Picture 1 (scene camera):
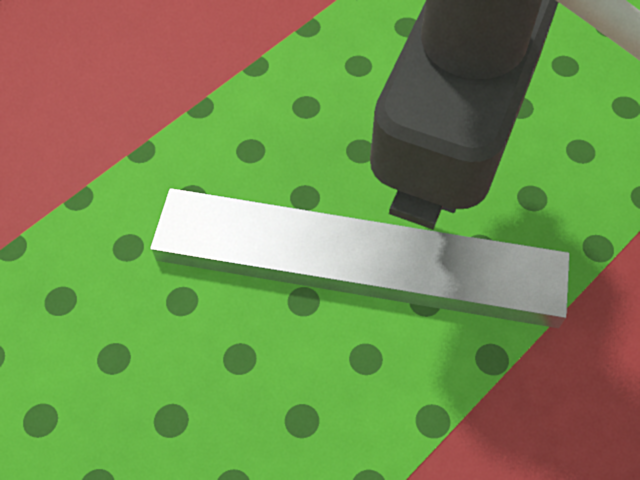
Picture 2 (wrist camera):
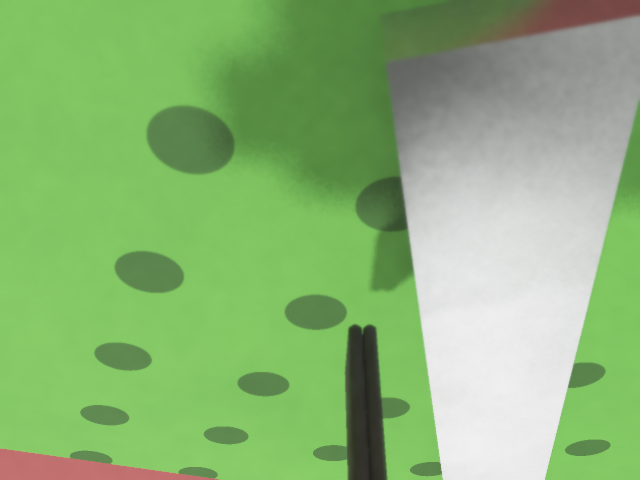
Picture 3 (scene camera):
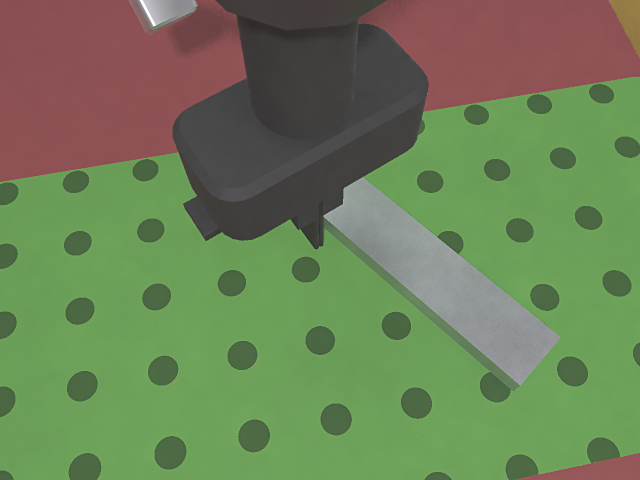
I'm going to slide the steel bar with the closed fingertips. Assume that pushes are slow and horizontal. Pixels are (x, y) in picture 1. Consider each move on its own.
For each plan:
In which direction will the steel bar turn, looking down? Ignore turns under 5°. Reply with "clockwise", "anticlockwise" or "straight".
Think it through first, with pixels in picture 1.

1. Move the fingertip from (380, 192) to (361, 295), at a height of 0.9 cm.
Center of mass: (359, 256)
Looking along the push, its line passes 0.5 cm left of the center of mass.
Pushing on the left turns it clockwise.
Answer: clockwise

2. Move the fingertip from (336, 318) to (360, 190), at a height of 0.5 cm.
Center of mass: (359, 256)
Looking along the push, its line passes 0.6 cm left of the center of mass.
Pushing on the left turns it clockwise.
Answer: clockwise

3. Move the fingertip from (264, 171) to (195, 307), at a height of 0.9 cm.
Center of mass: (359, 256)
Looking along the push, its line passes 6.8 cm right of the center of mass.
Pushing on the right turns it counterclockwise.
Answer: anticlockwise
